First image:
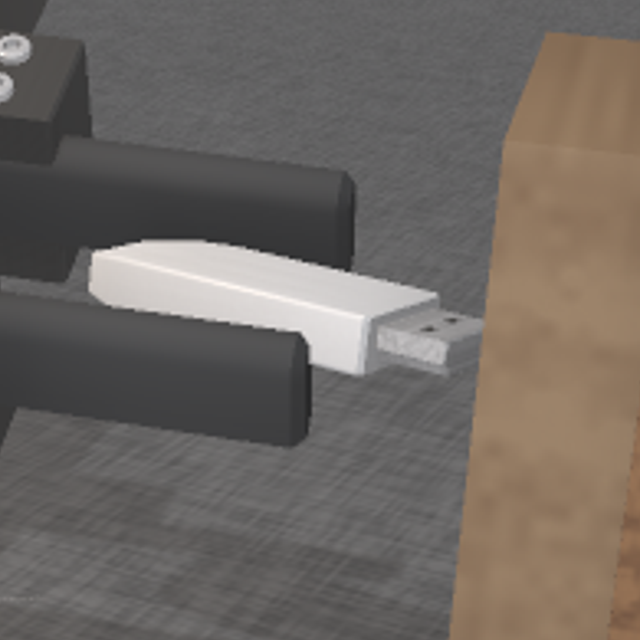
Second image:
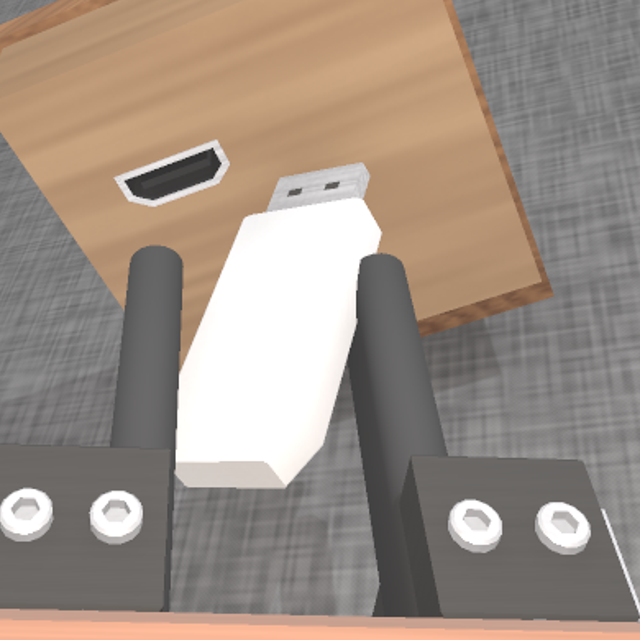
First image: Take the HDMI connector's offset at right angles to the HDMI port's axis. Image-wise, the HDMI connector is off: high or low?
Low
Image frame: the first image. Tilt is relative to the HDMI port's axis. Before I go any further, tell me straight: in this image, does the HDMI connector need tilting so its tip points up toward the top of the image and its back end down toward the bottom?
Yes
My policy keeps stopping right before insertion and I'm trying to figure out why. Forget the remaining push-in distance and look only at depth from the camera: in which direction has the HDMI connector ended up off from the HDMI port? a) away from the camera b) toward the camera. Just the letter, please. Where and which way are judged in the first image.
b
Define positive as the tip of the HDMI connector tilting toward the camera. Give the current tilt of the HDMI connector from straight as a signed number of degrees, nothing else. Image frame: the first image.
20
